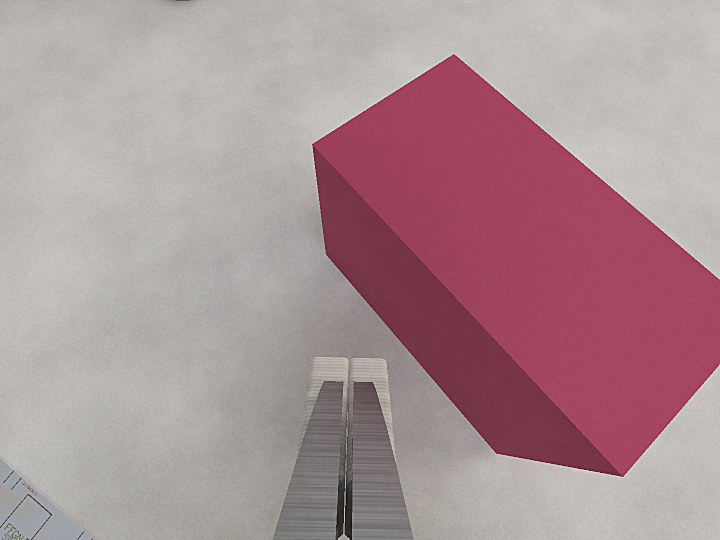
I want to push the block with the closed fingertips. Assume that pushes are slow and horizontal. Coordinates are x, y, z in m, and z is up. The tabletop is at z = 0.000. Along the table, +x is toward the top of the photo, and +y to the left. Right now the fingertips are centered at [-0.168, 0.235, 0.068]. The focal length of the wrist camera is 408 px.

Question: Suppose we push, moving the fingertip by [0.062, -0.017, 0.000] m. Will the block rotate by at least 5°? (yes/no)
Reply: yes

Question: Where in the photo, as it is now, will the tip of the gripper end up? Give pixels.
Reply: [402, 186]

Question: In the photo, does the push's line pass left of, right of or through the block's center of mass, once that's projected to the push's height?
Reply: Left of it
